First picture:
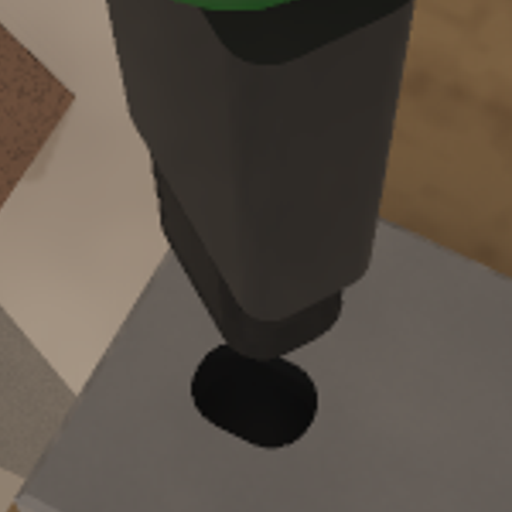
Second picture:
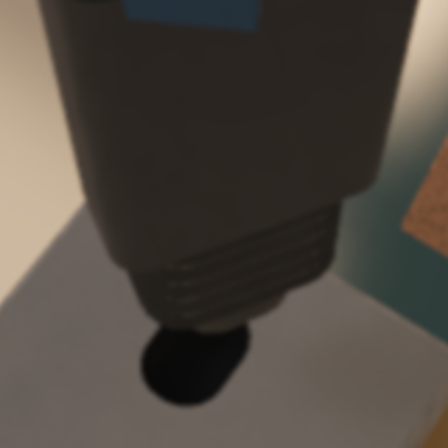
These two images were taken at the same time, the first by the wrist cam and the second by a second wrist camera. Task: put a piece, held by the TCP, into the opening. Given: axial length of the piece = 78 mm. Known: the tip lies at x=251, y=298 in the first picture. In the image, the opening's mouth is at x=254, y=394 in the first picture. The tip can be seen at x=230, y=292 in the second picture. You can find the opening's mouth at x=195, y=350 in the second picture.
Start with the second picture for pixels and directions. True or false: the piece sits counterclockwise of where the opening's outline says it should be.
False.
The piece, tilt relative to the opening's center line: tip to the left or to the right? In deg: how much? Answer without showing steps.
0 degrees
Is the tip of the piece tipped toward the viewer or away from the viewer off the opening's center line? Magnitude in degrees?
0 degrees
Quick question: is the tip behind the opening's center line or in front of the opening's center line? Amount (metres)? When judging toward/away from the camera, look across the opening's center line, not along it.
in front, 0.0004 m
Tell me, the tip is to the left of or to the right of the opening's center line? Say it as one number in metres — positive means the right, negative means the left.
0.0031
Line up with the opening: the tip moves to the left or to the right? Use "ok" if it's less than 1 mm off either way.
left
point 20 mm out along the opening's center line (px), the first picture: x=250, y=305
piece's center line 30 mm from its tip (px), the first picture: x=243, y=110
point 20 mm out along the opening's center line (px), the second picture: x=191, y=257
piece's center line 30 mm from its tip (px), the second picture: x=231, y=105
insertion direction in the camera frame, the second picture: [-0.03, 0.44, 0.90]
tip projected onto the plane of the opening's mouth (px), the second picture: x=230, y=353
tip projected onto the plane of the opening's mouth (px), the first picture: x=254, y=360
